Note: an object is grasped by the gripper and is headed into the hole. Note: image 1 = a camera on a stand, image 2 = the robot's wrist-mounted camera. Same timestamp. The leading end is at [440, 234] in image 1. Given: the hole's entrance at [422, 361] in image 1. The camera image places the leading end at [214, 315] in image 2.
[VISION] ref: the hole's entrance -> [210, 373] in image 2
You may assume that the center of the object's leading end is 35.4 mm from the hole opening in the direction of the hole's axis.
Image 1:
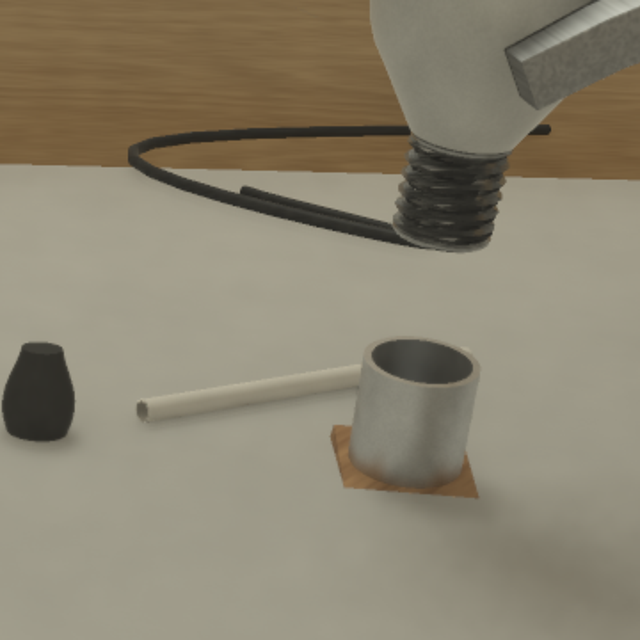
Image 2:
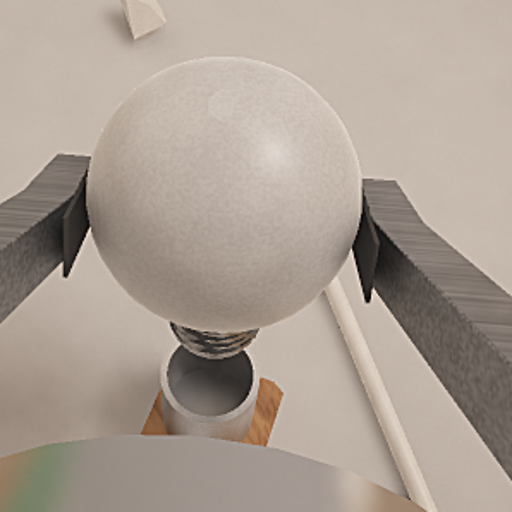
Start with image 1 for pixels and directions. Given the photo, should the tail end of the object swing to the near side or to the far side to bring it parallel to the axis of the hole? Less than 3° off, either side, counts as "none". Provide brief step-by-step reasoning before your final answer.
If it were straight, the object would be seen about 69° from end-on
It's seen about 70° from end-on
Its tail end leans 70 - 69 = 1° to the far side, so its leading end points to the near side
=> none
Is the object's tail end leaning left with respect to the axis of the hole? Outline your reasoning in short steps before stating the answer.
Leading end at [440, 234]
50 mm back along its center line: [483, 38]
If it were straight, that would be at [475, 38]
The difference has a component of 8.6 px right
At about 4.25 px/mm, that's 8.6 / 4.25 = 2.0 mm
Its tail end leans asin(2.0 / 50) = 2° that way, so its leading end points left
=> No
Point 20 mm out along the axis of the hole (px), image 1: [434, 290]
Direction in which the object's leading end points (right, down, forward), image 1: [-0.12, 0.86, 0.49]
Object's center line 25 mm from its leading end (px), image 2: [218, 271]
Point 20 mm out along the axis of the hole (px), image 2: [212, 344]
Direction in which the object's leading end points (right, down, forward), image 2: [-0.03, 0.60, 0.80]
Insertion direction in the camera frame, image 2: [-0.03, 0.64, 0.77]
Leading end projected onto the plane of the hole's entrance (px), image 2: [210, 370]
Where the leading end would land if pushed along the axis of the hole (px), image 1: [418, 361]
